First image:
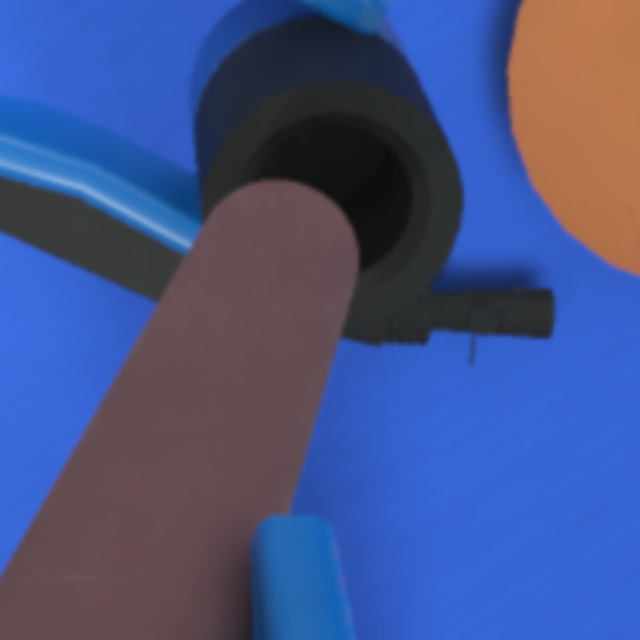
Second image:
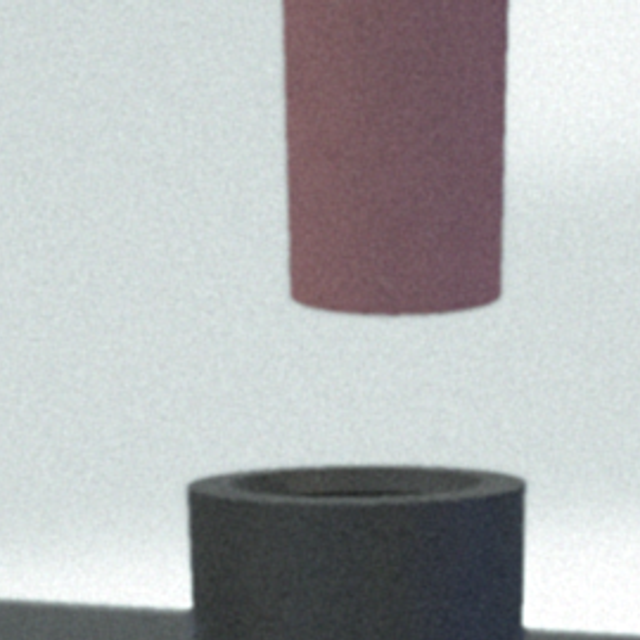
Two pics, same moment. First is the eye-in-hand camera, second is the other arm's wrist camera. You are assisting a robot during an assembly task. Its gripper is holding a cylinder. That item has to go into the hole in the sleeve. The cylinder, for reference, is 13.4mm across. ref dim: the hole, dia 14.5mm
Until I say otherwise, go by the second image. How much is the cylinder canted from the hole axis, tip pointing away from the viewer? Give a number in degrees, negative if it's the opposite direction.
11
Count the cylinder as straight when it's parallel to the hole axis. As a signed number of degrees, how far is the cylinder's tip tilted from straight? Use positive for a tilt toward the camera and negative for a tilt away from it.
-11°
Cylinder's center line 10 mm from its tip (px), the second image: (395, 128)
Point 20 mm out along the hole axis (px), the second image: (352, 175)
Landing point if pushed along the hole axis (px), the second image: (396, 490)
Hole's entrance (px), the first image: (332, 208)
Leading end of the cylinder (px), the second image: (395, 294)
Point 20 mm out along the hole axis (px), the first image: (355, 290)
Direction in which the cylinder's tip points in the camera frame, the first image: [0.19, -0.33, 0.92]
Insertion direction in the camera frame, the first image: [0.01, -0.42, 0.91]
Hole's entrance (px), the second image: (356, 481)
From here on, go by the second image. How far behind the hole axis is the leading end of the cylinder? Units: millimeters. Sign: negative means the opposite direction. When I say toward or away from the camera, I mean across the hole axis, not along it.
-5.0
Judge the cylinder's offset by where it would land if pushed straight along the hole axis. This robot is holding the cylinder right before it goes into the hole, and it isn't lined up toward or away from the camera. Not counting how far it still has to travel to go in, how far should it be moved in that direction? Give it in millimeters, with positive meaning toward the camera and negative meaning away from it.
-5.0 mm
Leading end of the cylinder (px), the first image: (277, 259)
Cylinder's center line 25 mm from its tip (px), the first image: (237, 352)
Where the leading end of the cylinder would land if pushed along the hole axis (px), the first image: (267, 210)
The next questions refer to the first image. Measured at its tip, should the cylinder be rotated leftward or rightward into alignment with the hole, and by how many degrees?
Leftward, 9°
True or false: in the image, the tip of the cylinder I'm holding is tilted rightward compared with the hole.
True
